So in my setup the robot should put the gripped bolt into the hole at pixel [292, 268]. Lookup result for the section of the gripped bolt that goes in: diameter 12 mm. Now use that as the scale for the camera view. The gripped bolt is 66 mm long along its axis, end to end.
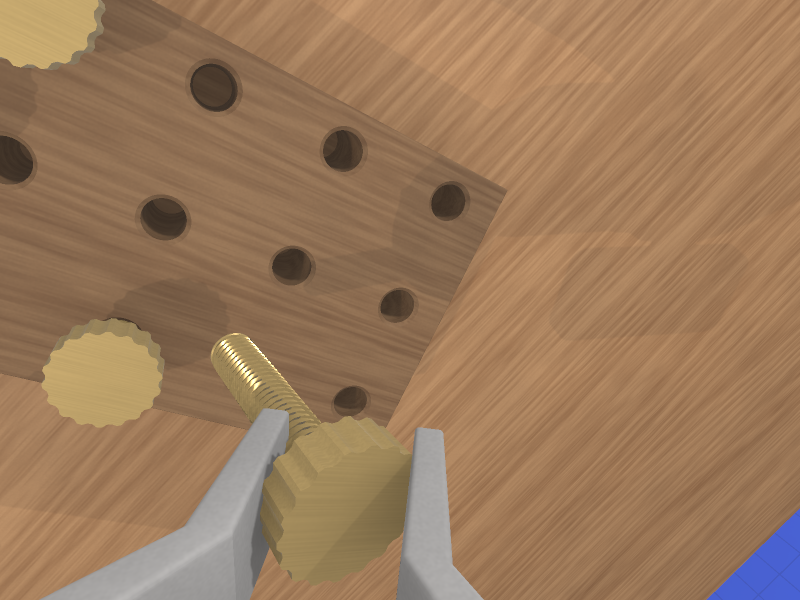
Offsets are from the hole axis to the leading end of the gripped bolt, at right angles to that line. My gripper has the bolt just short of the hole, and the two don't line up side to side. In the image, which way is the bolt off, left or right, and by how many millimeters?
Left, 22.7 mm
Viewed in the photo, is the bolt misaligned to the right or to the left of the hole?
Left
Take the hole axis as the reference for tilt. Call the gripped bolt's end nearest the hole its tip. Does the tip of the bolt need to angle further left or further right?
Further right
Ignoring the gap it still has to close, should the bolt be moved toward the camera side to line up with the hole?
Yes
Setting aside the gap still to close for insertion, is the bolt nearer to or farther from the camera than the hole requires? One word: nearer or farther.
farther
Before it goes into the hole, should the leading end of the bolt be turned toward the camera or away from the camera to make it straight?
away
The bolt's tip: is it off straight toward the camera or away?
Toward, by 6°.
